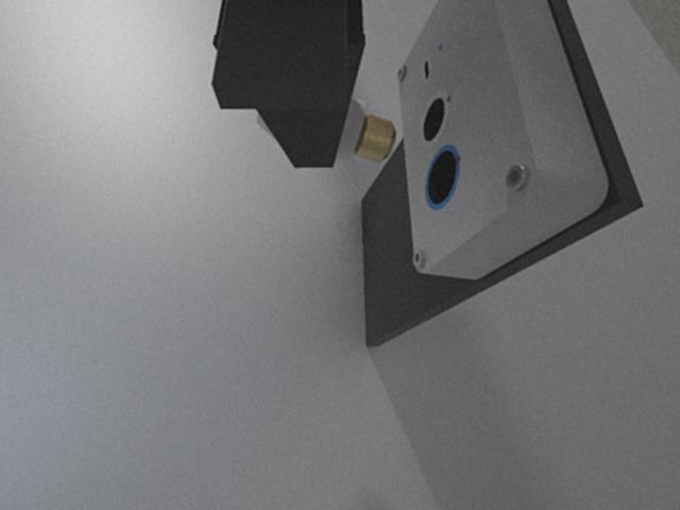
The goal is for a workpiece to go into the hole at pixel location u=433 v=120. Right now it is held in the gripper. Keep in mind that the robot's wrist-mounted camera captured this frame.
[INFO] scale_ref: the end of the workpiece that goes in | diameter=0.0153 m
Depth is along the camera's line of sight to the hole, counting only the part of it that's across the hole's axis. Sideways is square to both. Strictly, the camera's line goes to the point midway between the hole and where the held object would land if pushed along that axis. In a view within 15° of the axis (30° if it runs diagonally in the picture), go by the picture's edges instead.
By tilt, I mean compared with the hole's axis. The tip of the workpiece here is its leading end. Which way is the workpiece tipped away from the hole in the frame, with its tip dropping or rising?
dropping
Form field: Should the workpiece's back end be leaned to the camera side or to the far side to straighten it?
The back end should be leaned 5° to the camera side.
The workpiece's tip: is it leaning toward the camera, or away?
toward
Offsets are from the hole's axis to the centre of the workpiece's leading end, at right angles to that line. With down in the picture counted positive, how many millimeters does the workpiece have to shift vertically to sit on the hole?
-11 mm
